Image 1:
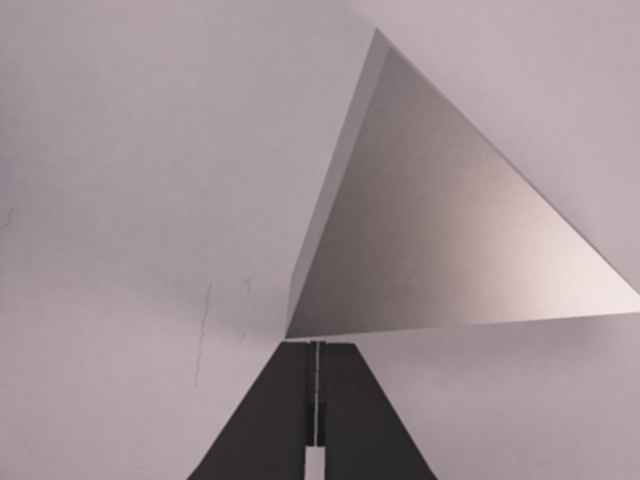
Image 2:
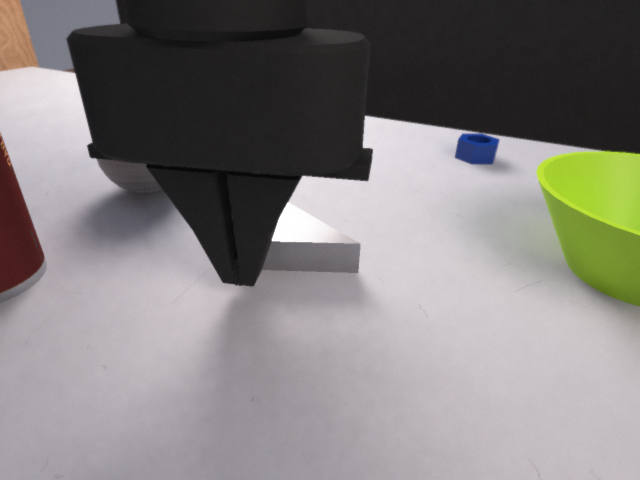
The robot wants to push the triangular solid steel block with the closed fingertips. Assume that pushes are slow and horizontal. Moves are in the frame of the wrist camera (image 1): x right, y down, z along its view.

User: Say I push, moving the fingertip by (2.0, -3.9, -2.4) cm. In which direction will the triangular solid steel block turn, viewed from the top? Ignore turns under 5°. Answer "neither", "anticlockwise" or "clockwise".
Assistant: clockwise

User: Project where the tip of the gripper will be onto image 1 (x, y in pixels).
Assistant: (440, 160)

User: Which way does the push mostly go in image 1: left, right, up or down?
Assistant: up
